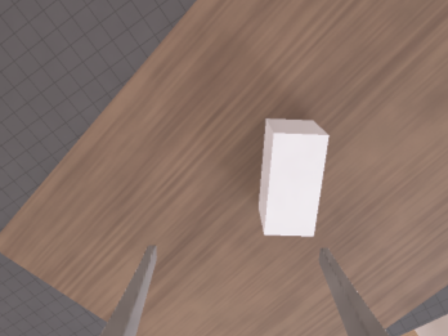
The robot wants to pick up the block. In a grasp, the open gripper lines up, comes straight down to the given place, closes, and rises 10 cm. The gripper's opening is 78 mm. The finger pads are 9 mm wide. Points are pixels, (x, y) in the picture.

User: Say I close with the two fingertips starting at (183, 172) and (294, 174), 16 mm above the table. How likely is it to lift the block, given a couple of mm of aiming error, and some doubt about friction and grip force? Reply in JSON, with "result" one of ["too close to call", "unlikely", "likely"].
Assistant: {"result": "unlikely"}
